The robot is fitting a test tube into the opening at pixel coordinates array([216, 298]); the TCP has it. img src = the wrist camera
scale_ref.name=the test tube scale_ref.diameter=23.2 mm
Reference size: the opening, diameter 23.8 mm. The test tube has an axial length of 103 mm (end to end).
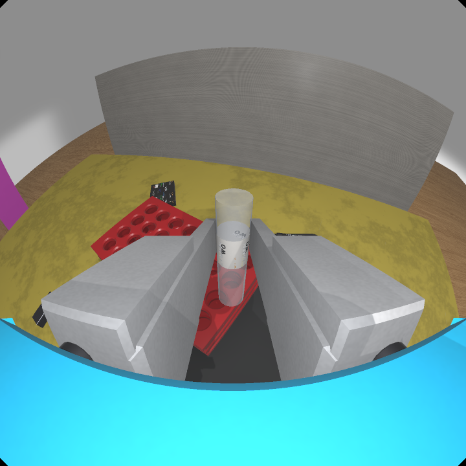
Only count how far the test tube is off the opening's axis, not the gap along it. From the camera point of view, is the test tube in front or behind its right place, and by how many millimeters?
In front, 16.8 mm

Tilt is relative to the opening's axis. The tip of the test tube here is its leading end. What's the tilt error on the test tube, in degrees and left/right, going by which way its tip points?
3° left

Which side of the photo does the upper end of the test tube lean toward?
The right.

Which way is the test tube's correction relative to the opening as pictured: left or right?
Left

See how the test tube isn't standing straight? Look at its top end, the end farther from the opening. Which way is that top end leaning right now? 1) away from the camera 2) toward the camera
1

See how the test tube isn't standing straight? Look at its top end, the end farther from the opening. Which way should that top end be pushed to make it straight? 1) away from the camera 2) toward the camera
2
